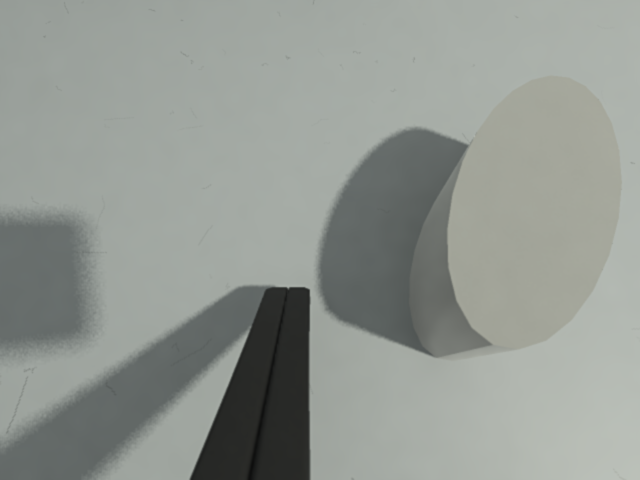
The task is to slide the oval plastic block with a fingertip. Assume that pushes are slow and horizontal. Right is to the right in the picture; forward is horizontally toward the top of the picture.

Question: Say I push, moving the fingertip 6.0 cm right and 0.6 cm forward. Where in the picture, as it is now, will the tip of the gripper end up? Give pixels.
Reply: (497, 270)

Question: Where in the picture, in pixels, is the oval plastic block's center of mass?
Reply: (500, 222)

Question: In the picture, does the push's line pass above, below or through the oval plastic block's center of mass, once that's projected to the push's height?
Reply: Below it

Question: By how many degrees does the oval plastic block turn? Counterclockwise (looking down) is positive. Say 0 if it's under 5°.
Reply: 28

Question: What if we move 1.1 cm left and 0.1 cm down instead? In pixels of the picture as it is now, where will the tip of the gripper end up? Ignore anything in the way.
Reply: (249, 293)

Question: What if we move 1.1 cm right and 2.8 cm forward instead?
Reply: (327, 204)
